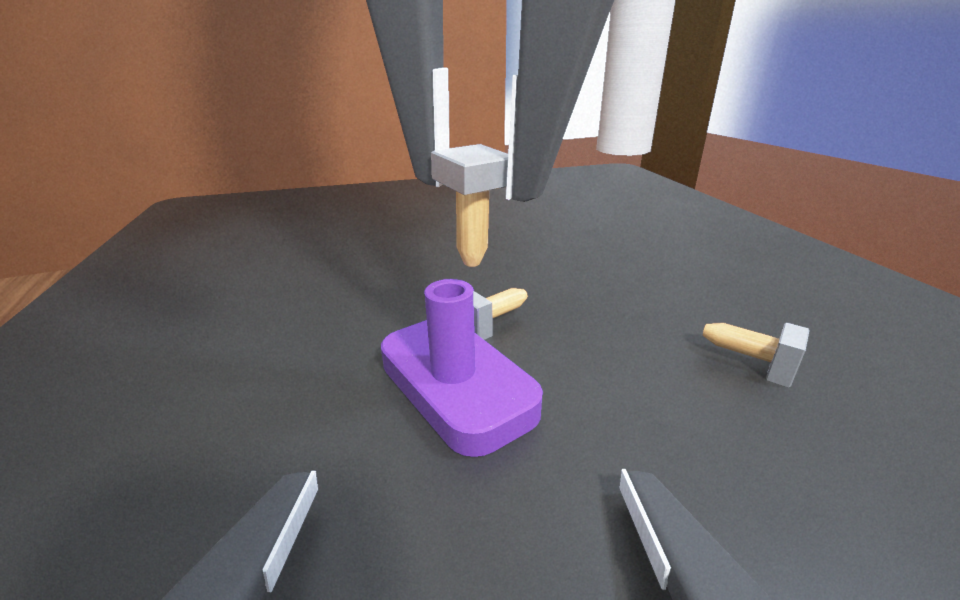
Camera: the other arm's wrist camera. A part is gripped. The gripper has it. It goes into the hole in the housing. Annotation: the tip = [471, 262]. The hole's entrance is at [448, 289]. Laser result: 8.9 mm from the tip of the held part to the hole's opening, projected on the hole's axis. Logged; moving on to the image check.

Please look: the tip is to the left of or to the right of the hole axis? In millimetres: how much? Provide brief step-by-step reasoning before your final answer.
Tip at [471, 262], hole at [448, 289]
Gap along the axis ≈ 8.9 mm
Pushed straight in, it lands at [472, 288]
Its miss has a component of 23.6 px to the right
Scale that way ≈ 3.15 px/mm
Offset = 23.6 / 3.15 = 7.5 mm
Answer: 7.5 mm right
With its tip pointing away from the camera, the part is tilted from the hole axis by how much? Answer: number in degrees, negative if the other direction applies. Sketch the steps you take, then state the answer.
If it were straight, the part would be seen about 65° from end-on
It's seen about 63° from end-on
Its tail end leans 65 - 63 = 2° nearer to the camera, so its tip points further from the camera
Answer: 2
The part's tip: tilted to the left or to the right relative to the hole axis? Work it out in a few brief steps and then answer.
Tip at [471, 262]
30 mm back along its center line: [473, 165]
If it were straight, that would be at [469, 164]
The difference has a component of 3.7 px to the right
At about 3.63 px/mm, that's 3.7 / 3.63 = 1.0 mm
Its tail end leans asin(1.0 / 30) = 2° that way, so its tip points to the left
Answer: left
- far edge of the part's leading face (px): [471, 259]
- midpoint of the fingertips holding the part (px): [476, 190]
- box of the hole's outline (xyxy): [433, 282, 464, 297]
